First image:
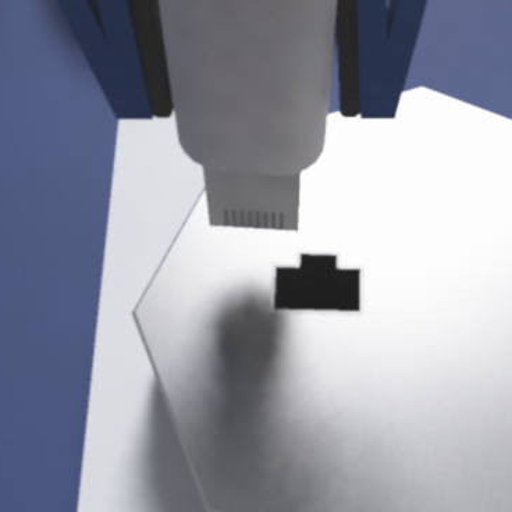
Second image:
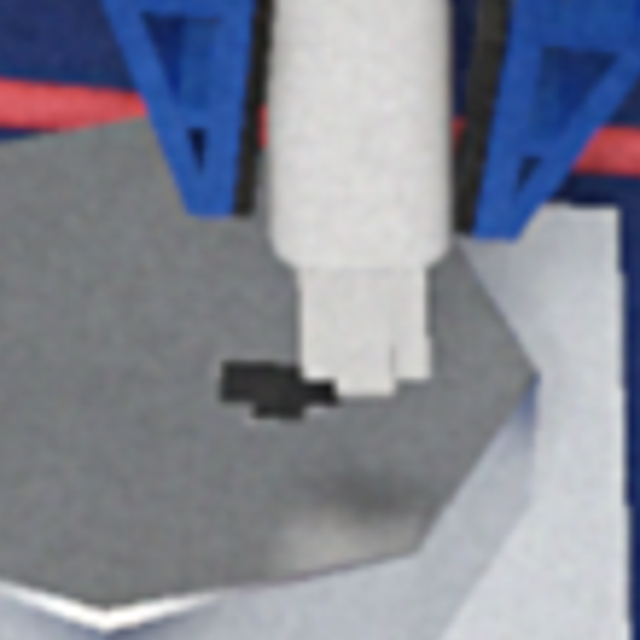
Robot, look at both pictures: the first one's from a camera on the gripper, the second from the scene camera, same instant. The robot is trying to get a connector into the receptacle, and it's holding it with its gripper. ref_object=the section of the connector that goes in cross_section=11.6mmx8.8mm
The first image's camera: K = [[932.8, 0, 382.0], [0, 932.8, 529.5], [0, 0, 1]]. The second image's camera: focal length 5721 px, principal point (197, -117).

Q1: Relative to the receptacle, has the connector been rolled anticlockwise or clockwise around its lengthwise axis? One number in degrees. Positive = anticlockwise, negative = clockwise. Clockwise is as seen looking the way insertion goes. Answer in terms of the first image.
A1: 0

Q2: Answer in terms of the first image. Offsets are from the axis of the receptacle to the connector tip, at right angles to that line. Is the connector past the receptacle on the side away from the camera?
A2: Yes

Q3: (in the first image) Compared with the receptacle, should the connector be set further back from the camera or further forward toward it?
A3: Further forward

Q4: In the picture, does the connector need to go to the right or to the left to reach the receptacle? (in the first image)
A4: It needs to go to the right.

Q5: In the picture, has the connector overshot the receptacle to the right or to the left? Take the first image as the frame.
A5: It has overshot to the left.

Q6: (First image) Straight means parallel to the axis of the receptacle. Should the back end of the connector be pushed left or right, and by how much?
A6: Left, 3°

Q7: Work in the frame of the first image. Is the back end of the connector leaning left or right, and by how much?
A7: Right, 3°
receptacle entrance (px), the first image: (317, 289)
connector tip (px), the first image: (255, 208)
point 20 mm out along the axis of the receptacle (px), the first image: (315, 195)
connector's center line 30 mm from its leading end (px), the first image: (249, 21)
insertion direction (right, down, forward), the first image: [-0.05, 0.30, 0.95]
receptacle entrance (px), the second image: (280, 384)
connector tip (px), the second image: (366, 357)
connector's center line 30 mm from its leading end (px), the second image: (358, 100)
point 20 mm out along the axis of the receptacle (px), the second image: (285, 218)
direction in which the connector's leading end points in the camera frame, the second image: [0.04, 0.84, 0.55]
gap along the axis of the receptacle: 8.7 mm
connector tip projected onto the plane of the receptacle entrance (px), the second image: (363, 428)
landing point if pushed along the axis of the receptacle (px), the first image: (260, 248)
